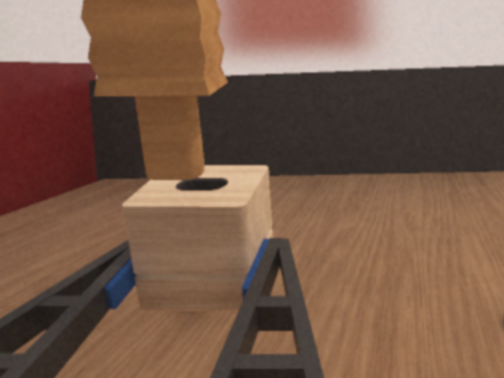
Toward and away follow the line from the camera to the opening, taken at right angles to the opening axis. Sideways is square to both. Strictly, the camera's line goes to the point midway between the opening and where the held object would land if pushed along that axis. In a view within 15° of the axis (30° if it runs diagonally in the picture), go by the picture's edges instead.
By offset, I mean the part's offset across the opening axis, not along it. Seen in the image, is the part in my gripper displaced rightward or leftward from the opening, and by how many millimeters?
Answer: Leftward, 4 mm

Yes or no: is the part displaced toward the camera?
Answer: Yes
